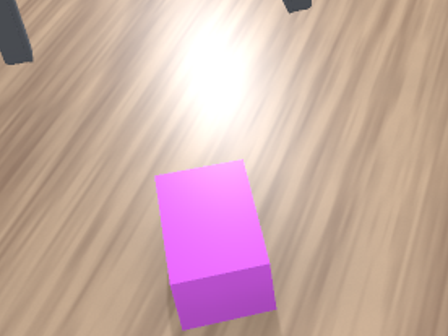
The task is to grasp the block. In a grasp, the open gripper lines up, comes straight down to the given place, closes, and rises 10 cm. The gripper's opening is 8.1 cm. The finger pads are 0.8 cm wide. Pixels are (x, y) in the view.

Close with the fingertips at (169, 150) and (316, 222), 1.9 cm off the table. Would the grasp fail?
Yes.
